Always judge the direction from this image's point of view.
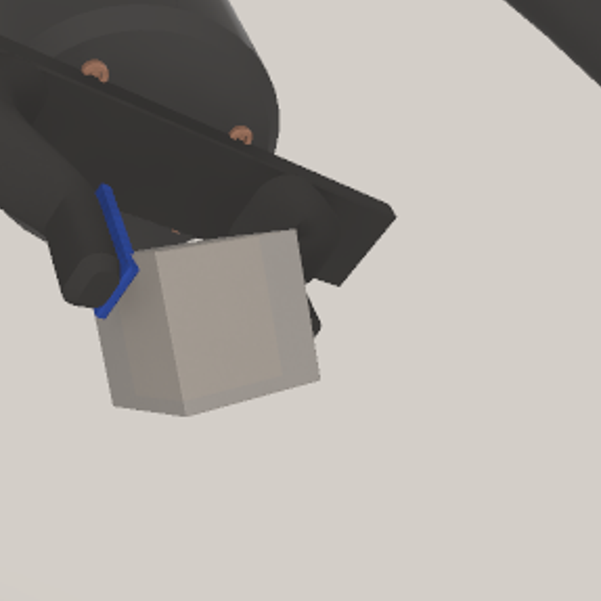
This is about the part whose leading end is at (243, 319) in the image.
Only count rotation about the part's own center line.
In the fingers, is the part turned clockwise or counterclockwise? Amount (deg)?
counterclockwise, 24°
